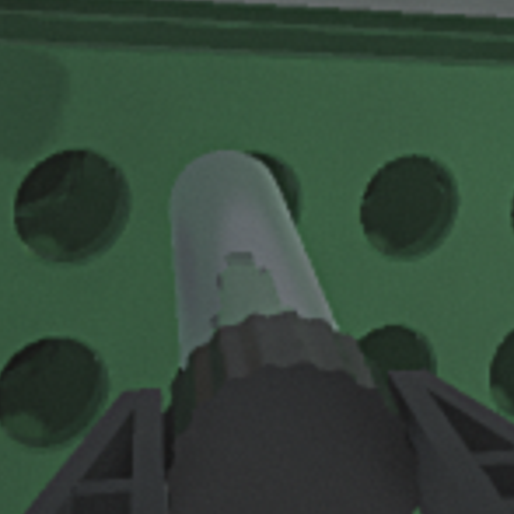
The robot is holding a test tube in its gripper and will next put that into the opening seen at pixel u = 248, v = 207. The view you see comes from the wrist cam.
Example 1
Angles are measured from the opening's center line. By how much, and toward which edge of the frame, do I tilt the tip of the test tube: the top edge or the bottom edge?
7° toward the top edge
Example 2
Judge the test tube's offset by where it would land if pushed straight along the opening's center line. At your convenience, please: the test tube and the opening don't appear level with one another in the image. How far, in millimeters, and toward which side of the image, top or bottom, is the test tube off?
Toward the top, 8 mm
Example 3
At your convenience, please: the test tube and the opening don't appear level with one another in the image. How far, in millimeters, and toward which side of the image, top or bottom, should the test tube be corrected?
Toward the bottom, 8 mm
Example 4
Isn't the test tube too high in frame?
Yes
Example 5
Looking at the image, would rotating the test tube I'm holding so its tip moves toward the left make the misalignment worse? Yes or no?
No
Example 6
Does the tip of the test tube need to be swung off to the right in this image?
No.
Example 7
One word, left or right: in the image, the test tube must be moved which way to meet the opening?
right
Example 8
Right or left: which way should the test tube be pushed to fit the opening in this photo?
It should be pushed to the right.
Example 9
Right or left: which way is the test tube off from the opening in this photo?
It's off to the left.
